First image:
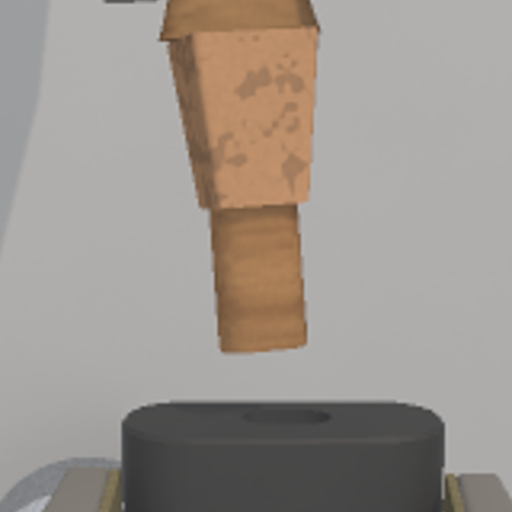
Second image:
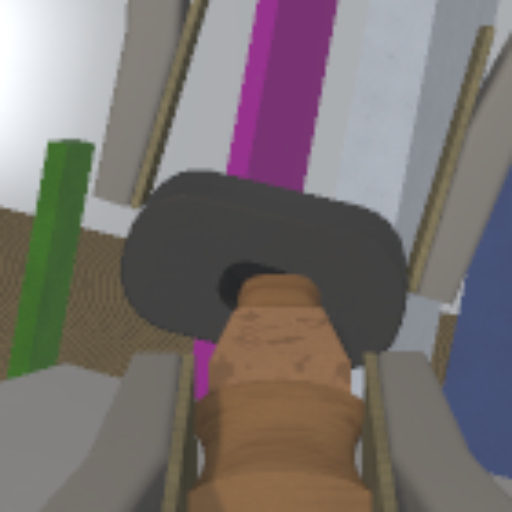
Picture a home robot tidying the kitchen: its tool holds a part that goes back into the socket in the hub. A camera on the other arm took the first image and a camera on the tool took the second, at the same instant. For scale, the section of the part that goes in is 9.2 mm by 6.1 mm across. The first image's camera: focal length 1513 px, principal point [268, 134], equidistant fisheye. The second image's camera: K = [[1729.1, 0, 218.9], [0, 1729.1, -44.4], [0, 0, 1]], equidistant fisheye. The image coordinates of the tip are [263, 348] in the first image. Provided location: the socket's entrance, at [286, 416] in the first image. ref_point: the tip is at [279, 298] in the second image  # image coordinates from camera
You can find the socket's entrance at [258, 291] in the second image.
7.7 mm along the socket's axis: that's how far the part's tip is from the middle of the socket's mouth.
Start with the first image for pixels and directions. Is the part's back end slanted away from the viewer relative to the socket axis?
Yes
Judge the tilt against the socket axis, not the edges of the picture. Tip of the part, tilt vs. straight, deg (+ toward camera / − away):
5°
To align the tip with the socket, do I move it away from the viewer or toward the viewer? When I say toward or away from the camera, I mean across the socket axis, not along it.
Away
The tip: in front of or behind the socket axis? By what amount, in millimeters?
1.9 mm in front
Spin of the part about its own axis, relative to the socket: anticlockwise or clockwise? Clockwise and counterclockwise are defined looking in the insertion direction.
Anticlockwise
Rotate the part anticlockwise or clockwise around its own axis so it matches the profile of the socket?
Clockwise
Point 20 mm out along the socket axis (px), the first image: [288, 228]
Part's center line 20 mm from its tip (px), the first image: [249, 154]
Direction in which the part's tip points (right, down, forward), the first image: [0.07, 1.00, -0.03]
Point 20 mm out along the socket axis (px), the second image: [245, 338]
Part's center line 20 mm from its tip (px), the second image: [279, 367]
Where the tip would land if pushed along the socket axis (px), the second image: [283, 281]
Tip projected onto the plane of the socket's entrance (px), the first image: [263, 421]
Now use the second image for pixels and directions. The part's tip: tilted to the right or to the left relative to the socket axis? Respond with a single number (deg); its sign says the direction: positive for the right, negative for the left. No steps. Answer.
-3
